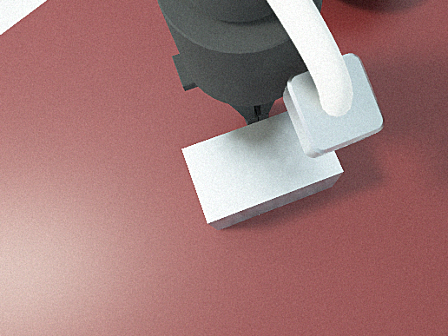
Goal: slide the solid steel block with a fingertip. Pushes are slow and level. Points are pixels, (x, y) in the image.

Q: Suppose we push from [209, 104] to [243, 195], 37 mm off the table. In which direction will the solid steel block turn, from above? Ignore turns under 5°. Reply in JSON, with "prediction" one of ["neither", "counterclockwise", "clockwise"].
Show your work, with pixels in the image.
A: In the image, it goes mostly down.
The center of mass is at [262, 169]. Projected to the push's height, it's at [262, 164].
The push's line passes left of the center of mass.
Pushing down, left of the center of mass, turns it counterclockwise.
Answer: {"prediction": "counterclockwise"}
